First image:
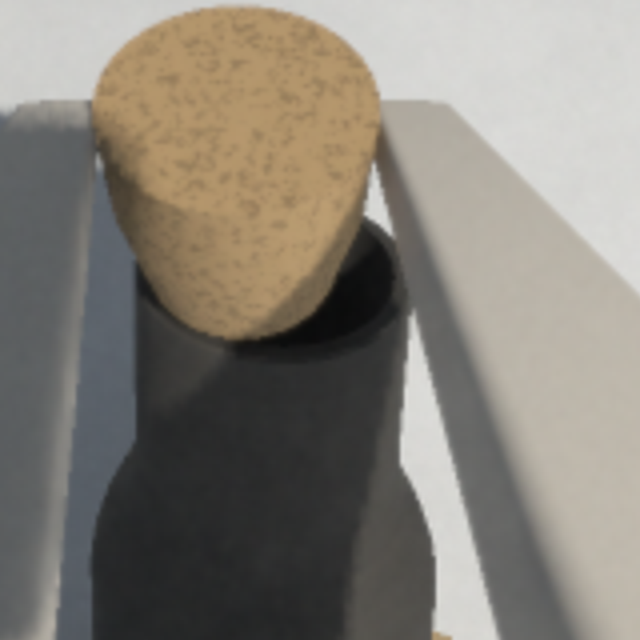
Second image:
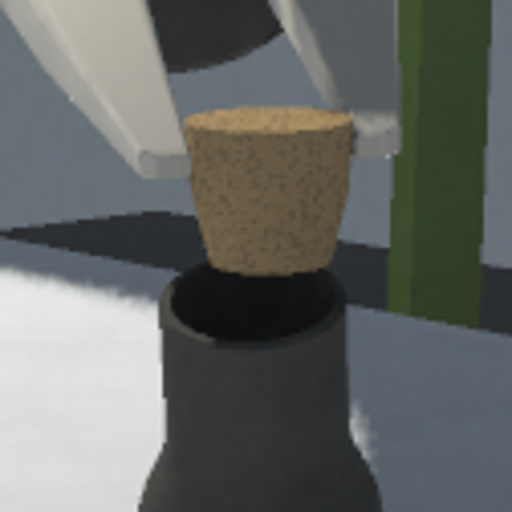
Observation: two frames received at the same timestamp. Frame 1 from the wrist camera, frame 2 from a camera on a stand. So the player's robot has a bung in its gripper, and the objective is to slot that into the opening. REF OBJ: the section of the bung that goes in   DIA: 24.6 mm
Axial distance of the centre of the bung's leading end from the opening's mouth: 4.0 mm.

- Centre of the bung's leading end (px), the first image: (240,256)
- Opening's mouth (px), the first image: (272,264)
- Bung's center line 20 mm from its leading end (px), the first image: (235,118)
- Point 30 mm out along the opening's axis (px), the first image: (282,5)
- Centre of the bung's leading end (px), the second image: (271,260)
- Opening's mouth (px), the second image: (252,298)
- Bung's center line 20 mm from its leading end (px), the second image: (269,133)
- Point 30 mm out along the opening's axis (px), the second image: (246,122)
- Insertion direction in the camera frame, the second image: [0.01, 0.91, 0.41]
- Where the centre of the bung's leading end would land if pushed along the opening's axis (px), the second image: (271,283)
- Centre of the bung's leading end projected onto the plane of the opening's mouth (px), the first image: (239,289)
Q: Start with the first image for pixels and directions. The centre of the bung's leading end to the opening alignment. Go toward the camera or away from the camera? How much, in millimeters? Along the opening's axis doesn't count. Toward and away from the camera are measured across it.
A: Away, 4.4 mm
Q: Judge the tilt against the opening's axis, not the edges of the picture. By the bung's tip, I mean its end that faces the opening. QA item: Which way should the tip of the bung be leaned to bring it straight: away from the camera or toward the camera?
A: The tip should be leaned 16.2° toward the camera.
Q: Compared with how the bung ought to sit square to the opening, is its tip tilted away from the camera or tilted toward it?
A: Away from the camera
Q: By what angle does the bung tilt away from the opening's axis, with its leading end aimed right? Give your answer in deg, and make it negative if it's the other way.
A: 2.0
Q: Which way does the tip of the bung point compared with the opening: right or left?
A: Right
